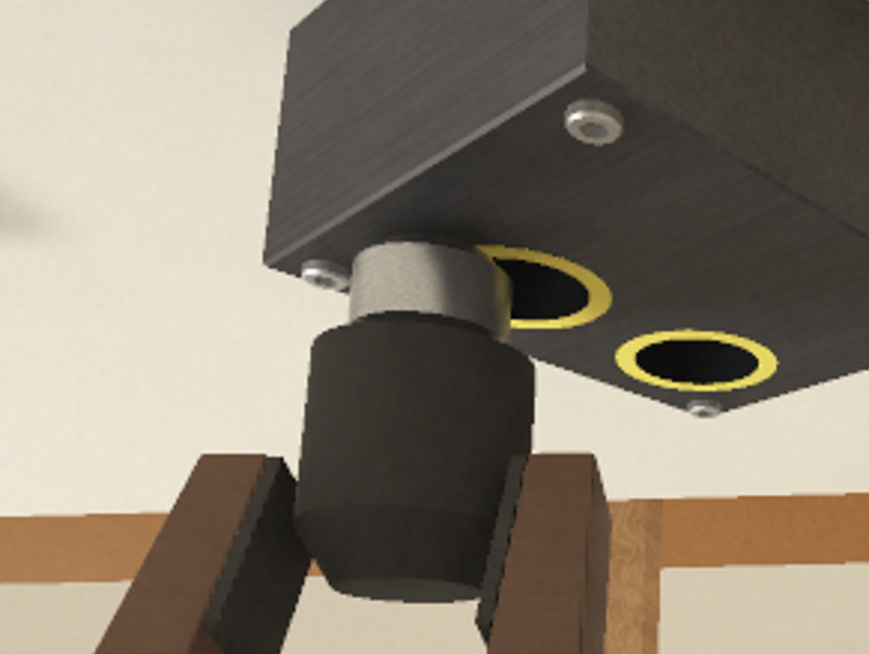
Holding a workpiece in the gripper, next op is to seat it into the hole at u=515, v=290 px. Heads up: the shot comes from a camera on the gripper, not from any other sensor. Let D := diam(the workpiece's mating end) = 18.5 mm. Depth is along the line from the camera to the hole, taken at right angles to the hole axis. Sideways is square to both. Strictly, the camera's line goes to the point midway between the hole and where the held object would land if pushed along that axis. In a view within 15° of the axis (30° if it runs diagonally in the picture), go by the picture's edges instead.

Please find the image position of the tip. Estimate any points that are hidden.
(436, 257)

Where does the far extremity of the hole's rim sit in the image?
(511, 319)

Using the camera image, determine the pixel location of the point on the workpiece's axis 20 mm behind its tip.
(423, 410)

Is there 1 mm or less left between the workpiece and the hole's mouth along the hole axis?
Yes

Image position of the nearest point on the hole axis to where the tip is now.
(515, 291)

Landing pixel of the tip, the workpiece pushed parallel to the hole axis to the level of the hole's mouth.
(436, 256)

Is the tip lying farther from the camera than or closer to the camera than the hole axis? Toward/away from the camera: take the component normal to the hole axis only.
Closer

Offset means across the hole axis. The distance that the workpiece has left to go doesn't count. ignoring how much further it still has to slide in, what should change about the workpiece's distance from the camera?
make it farther
